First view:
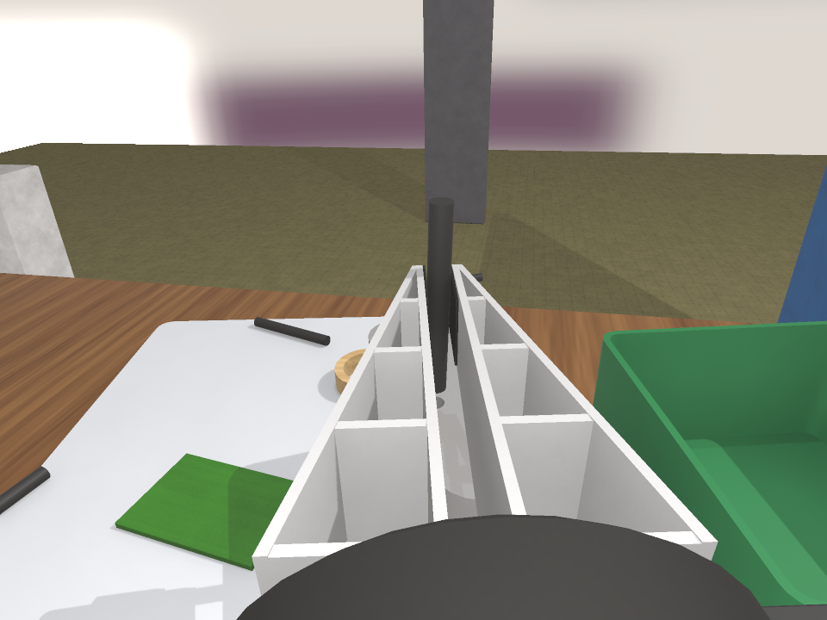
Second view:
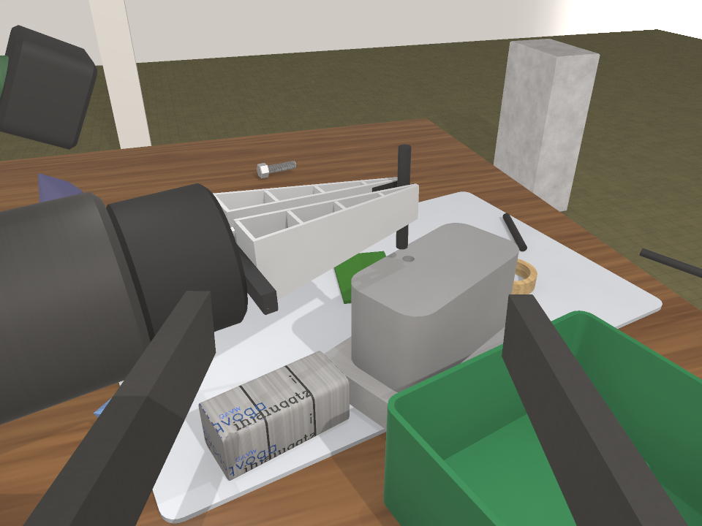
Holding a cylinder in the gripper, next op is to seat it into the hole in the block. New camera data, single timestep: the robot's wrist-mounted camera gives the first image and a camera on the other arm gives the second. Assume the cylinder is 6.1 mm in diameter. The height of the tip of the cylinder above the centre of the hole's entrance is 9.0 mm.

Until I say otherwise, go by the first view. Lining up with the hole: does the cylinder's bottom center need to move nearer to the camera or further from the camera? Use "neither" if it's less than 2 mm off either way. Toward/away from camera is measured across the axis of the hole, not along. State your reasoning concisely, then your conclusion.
The first view: bottom at (435, 386), hole at (433, 402)
The second view: bottom at (401, 246), hole at (408, 258)
Let g be the gap along the axis, d the offset away from the first view's camera, and s the offset to the right in the first view
s ≈ 0.5 mm
In the first view it looks 4.4 mm out along the axis: 0.8 g + 0.59 d = 4.4
In the second view it looks -3.7 mm across the axis (right is positive): 0.83 d + 0.56 s = -3.7
Solving: g = 9.0 mm, d = -4.8 mm
Answer: Further
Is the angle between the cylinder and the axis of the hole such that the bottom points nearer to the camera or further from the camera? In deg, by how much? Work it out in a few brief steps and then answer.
Bottom at (435, 386)
50 mm back along its center line: (441, 218)
If it were straight, that would be at (434, 215)
The difference has a component of 2.7 px nearer to the camera
At about 1.27 px/mm, that's 2.7 / 1.27 = 2.1 mm
Its back end leans asin(2.1 / 50) = 2° that way, so its bottom points further from the camera
Answer: Further, 2 deg
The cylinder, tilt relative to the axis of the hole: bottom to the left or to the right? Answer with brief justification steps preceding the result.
Bottom at (435, 386)
50 mm back along its center line: (441, 218)
If it were straight, that would be at (434, 215)
The difference has a component of 6.5 px to the right
At about 4.18 px/mm, that's 6.5 / 4.18 = 1.6 mm
Its back end leans asin(1.6 / 50) = 2° that way, so its bottom points to the left
Answer: Left
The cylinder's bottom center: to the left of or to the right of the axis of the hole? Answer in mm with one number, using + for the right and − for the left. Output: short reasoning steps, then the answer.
Bottom at (435, 386), hole at (433, 402)
Gap along the axis ≈ 9.0 mm
Pushed straight in, it lands at (435, 412)
Its miss has a component of 1.7 px to the right
Scale that way ≈ 3.41 px/mm
Offset = 1.7 / 3.41 = 0.5 mm
Answer: 0.5
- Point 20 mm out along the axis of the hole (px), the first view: (433, 344)
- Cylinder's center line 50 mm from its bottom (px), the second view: (404, 155)
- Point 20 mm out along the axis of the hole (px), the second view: (410, 224)
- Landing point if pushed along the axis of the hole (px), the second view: (401, 261)
